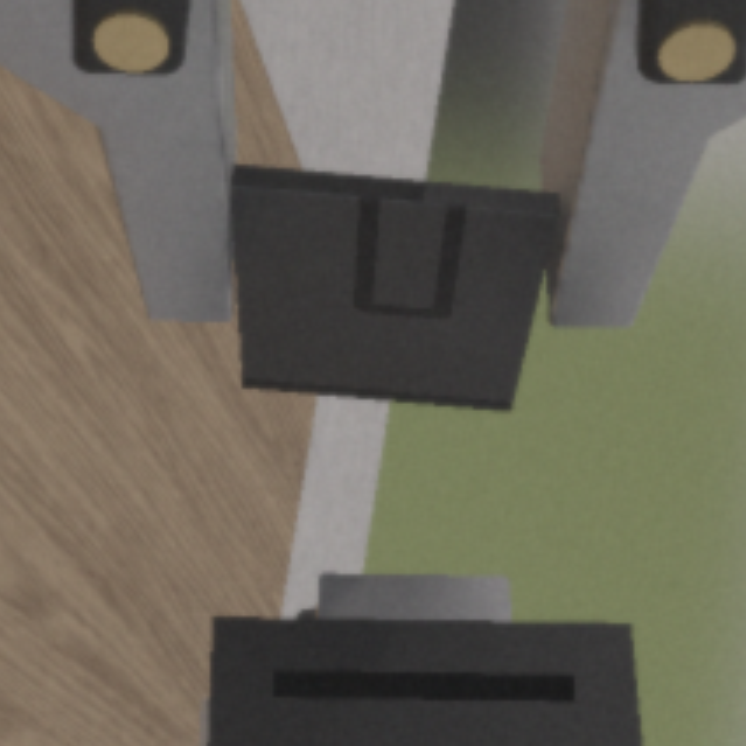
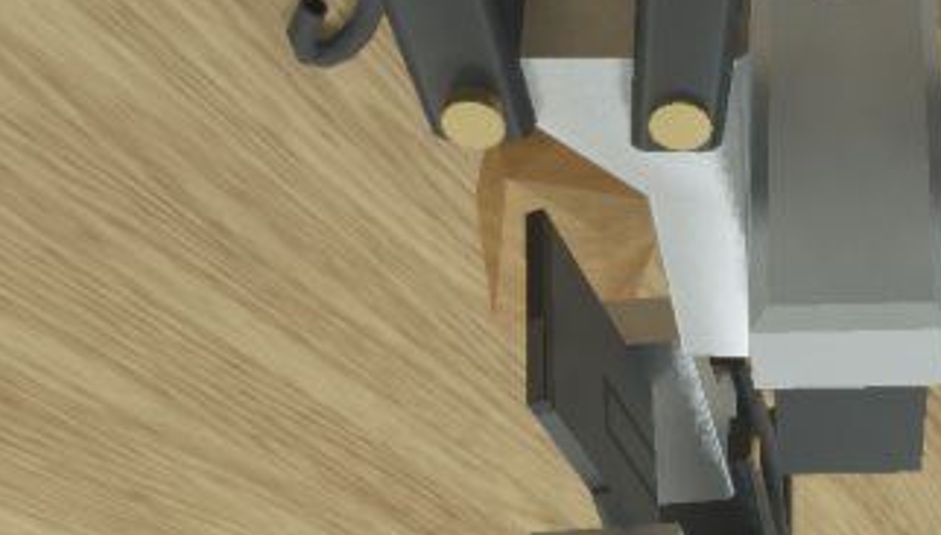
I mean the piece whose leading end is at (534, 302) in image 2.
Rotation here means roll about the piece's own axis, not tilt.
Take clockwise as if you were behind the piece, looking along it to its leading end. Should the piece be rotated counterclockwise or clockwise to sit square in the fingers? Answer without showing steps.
counterclockwise

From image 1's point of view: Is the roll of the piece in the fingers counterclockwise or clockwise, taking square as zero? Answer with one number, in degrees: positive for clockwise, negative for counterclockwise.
4.8

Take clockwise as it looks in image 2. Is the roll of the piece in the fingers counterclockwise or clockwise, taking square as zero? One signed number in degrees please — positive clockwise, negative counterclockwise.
-4.8
